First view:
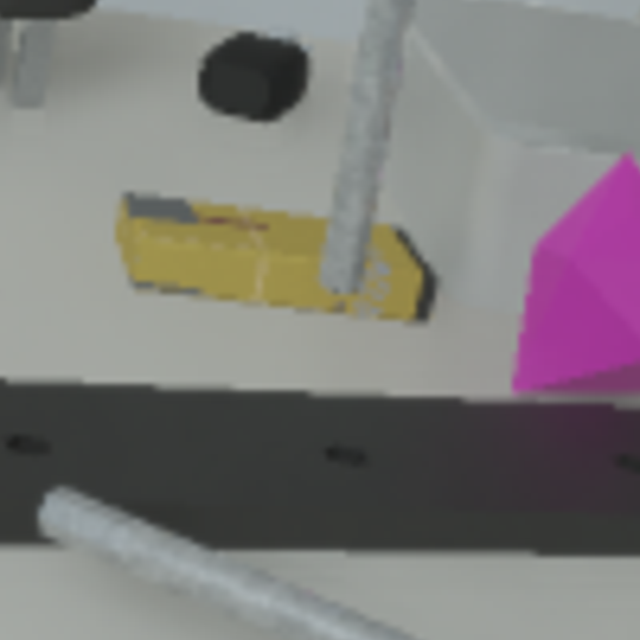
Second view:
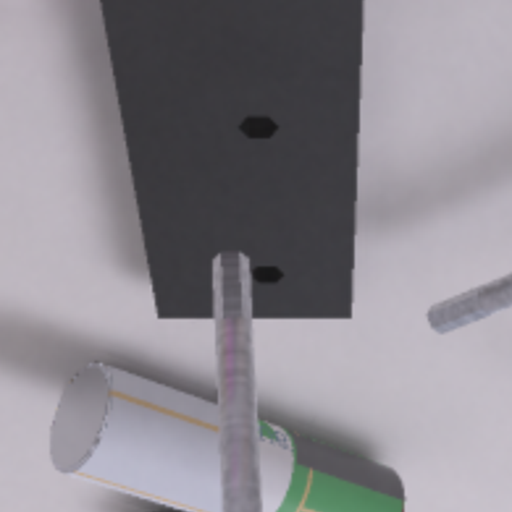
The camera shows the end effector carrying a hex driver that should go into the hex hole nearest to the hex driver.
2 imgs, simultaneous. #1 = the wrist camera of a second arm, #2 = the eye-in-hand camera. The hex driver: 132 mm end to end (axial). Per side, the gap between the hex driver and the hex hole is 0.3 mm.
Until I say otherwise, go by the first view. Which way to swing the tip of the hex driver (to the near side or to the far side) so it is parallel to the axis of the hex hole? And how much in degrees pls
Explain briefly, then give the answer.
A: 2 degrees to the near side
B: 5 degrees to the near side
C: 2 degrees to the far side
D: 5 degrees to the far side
If it were straight, the hex driver would be seen about 72° from end-on
It's seen about 67° from end-on
Its tail end leans 72 - 67 = 5° to the near side, so its tip points to the far side
Answer: B
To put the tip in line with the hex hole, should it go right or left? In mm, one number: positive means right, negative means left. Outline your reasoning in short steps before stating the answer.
Tip at (339, 287), hex hole at (346, 455)
Gap along the axis ≈ 18.9 mm
Pushed straight in, it lands at (306, 442)
Its miss has a component of 41.9 px left
Scale that way ≈ 8.82 px/mm
Offset = 41.9 / 8.82 = 4.8 mm
Answer: 4.8
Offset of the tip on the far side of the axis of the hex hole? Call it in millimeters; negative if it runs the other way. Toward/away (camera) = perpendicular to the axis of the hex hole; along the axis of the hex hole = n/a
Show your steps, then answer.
The first view: tip at (339, 287), hex hole at (346, 455)
The second view: tip at (230, 258), hex hole at (258, 127)
Let g be the gap along the axis, d the offset away from the first view's camera, and s the offset to the right in the first view
s ≈ -4.7 mm
In the first view it looks 18.1 mm out along the axis: 0.93 g + 0.37 d = 18.1
In the second view it looks -3.3 mm across the axis (right is positive): -0.92 d + 0.4 s = -3.3
Solving: g = 18.8 mm, d = 1.5 mm
Answer: 1.5
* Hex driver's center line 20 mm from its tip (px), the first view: (369, 119)
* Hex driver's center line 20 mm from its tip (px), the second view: (237, 396)
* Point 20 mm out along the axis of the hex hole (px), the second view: (255, 250)
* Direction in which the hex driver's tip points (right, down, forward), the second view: [-0.07, -0.89, 0.45]
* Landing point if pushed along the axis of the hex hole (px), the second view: (234, 143)
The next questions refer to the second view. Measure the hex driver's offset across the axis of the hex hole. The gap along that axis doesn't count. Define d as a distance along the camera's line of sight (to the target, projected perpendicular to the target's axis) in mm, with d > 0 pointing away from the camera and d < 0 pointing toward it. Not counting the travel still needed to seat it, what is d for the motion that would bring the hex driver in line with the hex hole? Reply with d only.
-3.8
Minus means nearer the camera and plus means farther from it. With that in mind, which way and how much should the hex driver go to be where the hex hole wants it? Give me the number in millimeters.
-3.8 mm
